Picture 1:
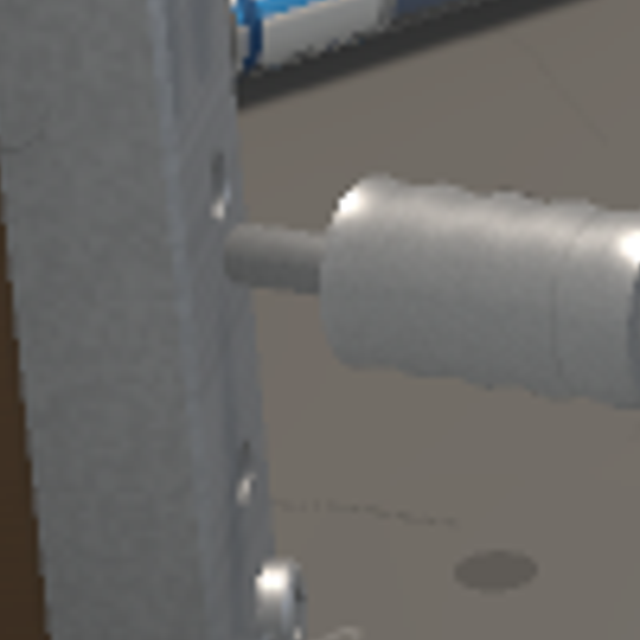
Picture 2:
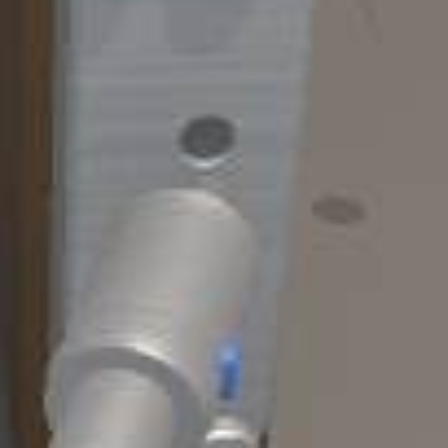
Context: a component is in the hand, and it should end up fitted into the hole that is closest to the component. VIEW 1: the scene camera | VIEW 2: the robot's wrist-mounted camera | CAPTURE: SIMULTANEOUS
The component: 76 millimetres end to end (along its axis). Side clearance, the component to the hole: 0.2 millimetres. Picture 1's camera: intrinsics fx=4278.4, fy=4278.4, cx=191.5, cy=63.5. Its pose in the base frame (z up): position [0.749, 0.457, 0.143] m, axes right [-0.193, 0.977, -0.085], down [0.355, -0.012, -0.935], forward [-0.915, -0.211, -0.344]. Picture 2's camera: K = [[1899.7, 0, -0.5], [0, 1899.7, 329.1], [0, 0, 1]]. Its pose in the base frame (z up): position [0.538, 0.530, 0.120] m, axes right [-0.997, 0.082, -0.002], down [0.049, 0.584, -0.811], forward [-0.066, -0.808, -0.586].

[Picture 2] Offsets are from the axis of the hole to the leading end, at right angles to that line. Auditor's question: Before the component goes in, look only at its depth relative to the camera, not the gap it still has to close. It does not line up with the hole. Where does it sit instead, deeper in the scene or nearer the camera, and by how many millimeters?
Deeper in the scene, 4 mm
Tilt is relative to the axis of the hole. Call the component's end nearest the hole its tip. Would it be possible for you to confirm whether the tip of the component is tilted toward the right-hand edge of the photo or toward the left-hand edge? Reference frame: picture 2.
It is tilted toward the right-hand edge.
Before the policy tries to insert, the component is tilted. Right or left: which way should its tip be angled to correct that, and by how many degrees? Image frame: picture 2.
Left, 19 degrees
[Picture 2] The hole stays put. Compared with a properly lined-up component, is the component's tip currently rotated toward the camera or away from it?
The tip is rotated 8° away from the camera.
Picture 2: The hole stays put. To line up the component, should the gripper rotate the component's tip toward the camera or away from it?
Rotate the tip 8° toward the camera.
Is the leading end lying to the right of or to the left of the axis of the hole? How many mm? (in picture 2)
1 mm left
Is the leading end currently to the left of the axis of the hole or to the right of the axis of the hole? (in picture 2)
left
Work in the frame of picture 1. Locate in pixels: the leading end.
(237, 253)
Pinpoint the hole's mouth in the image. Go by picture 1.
(218, 185)
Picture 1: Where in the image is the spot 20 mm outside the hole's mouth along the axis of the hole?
(542, 183)
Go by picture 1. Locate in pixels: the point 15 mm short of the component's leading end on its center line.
(450, 283)
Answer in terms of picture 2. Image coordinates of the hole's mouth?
(207, 140)
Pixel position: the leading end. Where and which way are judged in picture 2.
(207, 195)
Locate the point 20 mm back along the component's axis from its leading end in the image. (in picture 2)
(153, 335)
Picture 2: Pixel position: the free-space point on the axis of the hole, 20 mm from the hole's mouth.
(256, 285)
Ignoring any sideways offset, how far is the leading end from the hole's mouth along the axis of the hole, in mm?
1 mm
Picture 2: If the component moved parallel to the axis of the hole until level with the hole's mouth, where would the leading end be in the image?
(205, 190)
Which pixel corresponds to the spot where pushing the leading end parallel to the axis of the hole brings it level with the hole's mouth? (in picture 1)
(225, 253)
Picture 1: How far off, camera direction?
2 mm too far from the camera.
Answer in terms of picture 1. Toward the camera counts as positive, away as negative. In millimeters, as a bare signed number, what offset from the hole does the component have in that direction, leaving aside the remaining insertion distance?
-2
